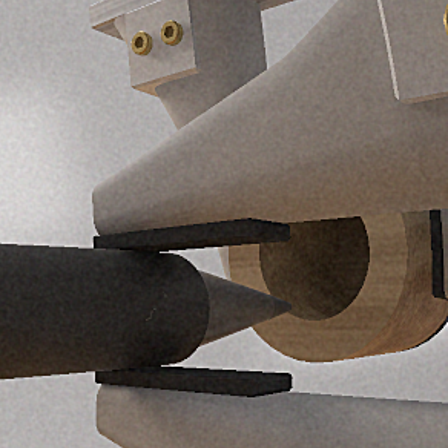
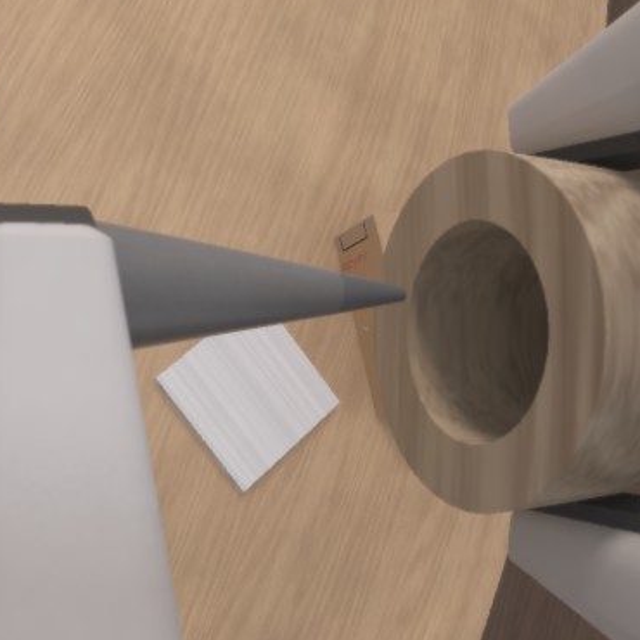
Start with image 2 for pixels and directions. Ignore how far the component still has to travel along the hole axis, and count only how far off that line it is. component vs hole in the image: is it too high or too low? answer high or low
high
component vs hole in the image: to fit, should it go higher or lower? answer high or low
low
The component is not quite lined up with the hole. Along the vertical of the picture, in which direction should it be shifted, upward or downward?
Downward
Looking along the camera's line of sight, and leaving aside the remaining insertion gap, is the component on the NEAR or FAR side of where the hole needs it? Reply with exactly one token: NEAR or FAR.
FAR
